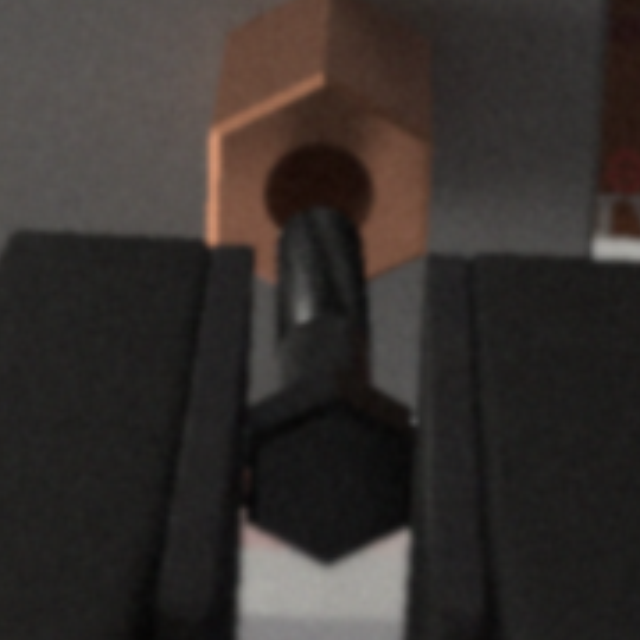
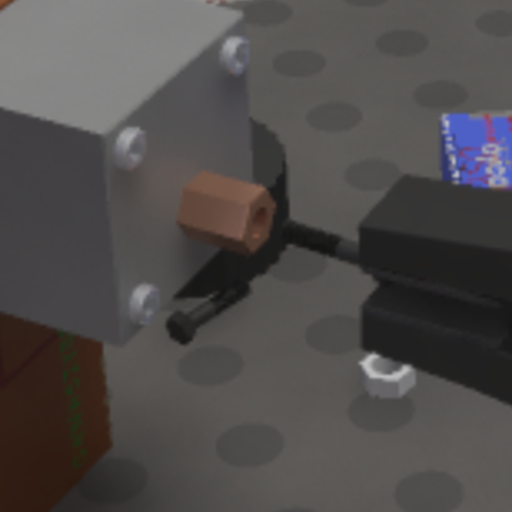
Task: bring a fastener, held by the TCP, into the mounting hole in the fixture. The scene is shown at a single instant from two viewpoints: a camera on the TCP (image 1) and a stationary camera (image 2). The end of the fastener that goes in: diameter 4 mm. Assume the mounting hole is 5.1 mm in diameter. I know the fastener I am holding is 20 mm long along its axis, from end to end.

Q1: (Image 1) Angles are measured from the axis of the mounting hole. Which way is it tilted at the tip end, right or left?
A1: left
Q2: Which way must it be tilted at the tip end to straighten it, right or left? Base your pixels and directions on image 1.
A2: right
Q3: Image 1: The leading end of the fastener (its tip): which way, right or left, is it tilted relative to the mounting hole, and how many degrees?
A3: Left, 3°
